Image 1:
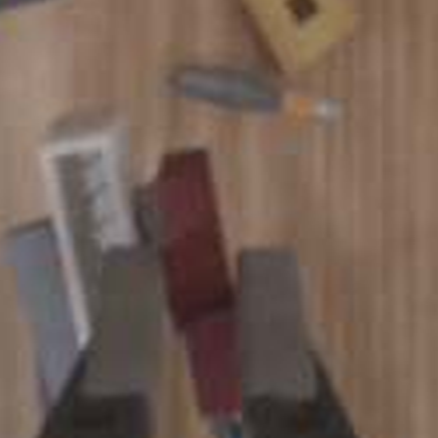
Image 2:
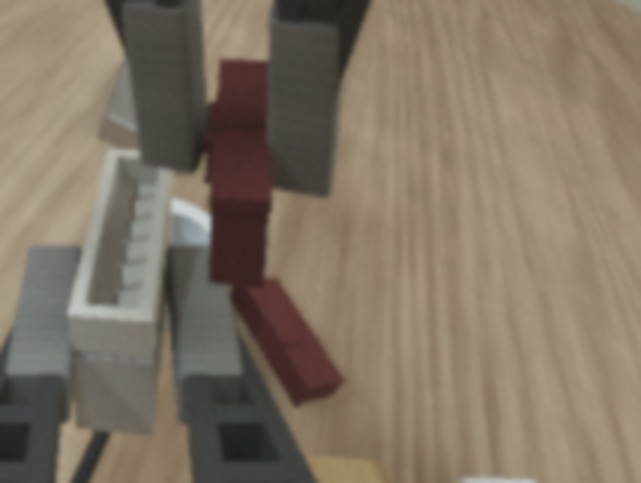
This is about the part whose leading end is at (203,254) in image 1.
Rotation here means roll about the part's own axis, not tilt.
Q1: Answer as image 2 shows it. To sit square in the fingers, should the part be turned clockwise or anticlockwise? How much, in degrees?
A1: Clockwise, 11°
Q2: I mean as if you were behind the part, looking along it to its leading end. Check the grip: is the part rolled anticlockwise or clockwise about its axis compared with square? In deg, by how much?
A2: Anticlockwise, 11°
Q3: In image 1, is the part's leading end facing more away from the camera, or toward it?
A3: Away
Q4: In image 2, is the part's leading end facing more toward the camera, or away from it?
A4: Away
